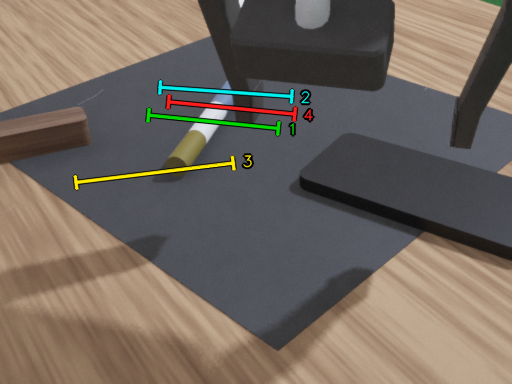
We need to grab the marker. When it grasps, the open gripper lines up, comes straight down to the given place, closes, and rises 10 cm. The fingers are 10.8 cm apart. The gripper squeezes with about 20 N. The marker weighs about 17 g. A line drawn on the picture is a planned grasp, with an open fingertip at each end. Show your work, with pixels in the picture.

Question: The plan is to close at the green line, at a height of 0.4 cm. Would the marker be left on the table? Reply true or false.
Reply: Open fingertips: (148, 115) and (278, 128)
Way in: clear.
The fingers overlap it by 1.2 cm from their tips.
Width at the pads: 1.5 cm
Once gripped, the pads press on it head-on.
Weight: about 17 g
Center of mass: (209, 121), 0.7 cm horizontally from the middle of where it's gripped
The pads can hold that.
Answer: false
